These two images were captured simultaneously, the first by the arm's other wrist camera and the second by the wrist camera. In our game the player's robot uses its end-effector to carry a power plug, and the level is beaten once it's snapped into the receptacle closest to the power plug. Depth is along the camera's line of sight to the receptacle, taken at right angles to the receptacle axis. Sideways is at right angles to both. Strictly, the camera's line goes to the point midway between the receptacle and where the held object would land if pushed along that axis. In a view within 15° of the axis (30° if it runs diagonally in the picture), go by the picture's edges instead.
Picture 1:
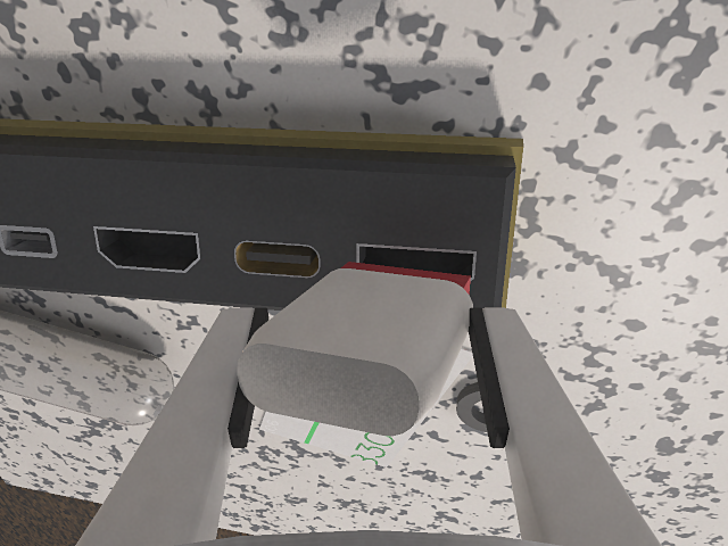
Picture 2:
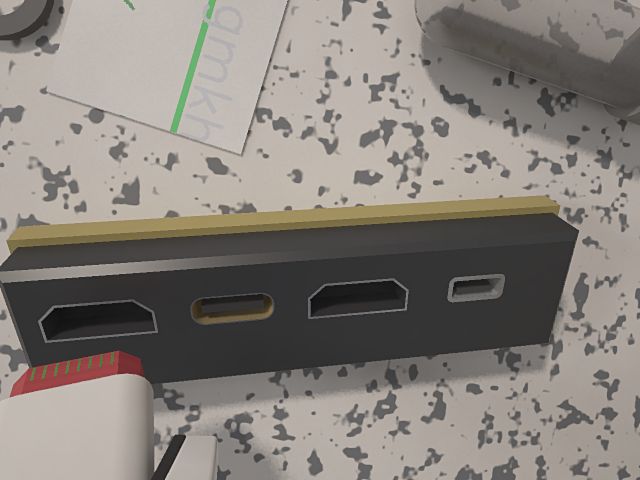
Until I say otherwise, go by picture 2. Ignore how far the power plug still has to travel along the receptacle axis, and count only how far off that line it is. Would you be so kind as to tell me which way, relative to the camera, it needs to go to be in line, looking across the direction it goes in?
Toward the camera

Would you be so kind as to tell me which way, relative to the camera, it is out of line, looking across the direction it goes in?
Away from the camera

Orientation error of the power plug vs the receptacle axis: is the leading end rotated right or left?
Left

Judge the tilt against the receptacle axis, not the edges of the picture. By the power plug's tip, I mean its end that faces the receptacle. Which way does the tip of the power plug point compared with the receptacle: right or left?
Left
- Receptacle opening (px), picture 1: (414, 269)
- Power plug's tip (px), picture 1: (407, 288)
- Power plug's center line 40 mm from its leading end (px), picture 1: (327, 384)
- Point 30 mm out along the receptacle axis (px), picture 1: (397, 333)
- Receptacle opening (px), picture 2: (98, 320)
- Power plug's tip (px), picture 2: (80, 373)
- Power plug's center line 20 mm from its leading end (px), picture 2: (66, 457)
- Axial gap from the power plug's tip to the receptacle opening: 15.4 mm
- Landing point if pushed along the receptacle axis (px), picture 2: (100, 327)
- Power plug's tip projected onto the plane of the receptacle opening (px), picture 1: (415, 260)
